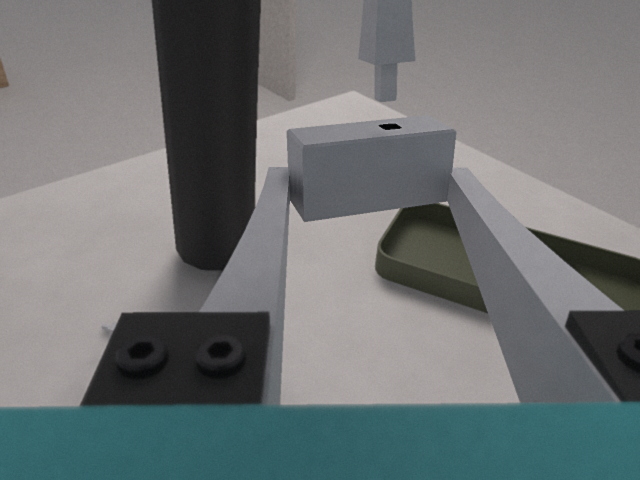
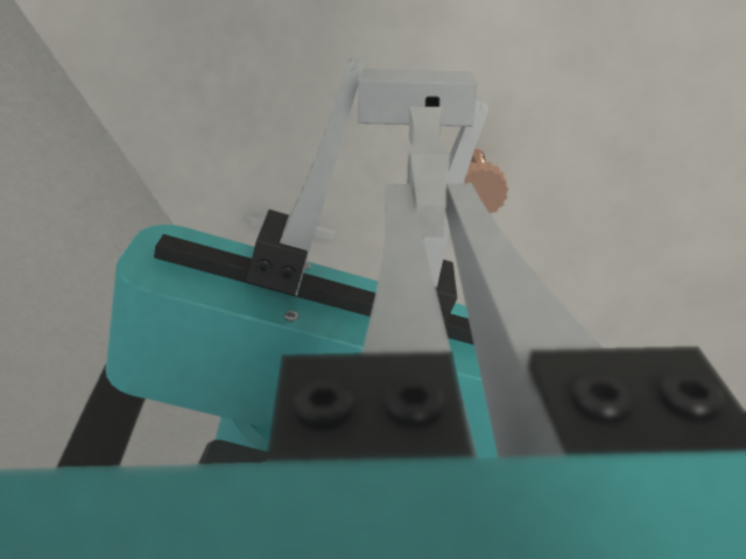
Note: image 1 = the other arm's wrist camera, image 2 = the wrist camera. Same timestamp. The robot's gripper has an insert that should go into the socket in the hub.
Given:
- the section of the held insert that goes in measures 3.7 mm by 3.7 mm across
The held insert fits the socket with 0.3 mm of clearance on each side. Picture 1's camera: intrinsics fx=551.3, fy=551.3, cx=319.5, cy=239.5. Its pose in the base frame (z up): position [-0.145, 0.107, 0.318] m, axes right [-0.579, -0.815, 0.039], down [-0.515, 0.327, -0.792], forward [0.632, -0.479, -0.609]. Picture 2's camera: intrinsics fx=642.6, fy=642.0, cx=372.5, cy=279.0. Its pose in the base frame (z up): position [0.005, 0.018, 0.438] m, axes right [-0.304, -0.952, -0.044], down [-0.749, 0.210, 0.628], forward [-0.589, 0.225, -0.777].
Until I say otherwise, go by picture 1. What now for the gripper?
Shift the insert 0.12 cm right and 0.27 cm farther from the camera. Then slide it straight in.
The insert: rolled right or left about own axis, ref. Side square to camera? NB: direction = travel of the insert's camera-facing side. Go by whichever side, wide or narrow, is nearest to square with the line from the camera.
Right
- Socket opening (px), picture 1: (390, 126)
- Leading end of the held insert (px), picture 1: (385, 99)
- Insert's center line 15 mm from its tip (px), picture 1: (386, 18)
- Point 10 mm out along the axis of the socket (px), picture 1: (392, 77)
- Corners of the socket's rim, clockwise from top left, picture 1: (376, 124), (395, 123), (403, 128), (384, 130)
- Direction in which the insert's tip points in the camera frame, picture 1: [0.04, 0.89, 0.45]
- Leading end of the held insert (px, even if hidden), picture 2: (424, 116)
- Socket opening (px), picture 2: (432, 103)
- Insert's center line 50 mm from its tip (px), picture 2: (427, 173)
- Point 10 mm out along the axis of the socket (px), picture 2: (433, 112)
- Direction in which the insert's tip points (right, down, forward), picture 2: [0.06, -0.46, 0.89]
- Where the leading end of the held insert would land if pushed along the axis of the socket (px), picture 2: (424, 110)
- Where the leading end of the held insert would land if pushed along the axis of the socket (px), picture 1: (384, 130)
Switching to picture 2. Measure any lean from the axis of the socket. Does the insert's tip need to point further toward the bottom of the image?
No
